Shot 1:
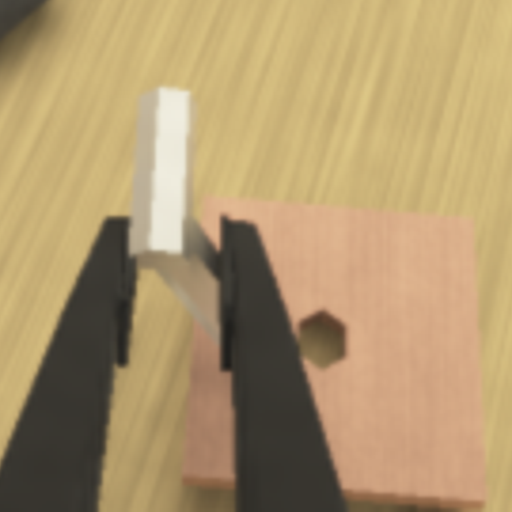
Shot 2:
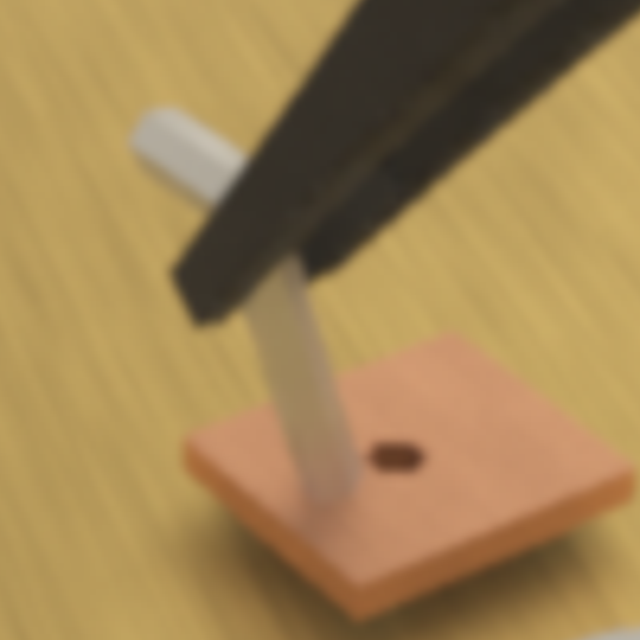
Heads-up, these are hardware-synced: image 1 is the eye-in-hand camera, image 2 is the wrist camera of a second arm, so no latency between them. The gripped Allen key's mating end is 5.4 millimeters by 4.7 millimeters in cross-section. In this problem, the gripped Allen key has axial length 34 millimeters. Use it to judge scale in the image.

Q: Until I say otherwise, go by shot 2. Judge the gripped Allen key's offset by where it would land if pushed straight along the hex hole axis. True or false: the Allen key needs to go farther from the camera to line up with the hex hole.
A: True
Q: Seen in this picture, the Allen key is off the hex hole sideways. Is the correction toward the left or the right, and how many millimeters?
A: Toward the right, 5 mm
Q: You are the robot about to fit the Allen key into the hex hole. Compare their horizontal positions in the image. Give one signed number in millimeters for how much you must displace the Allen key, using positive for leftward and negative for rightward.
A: -5 mm
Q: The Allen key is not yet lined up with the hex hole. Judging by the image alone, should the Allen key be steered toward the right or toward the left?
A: Toward the right
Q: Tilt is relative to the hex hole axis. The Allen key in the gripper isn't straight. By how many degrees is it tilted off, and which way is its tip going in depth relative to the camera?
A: 11.1°, tip away from the camera
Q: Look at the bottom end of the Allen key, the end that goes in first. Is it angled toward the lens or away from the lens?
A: away
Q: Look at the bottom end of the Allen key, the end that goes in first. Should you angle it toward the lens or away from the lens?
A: toward
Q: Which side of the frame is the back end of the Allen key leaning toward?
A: Left
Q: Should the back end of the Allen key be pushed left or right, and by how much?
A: Right, 13.3°
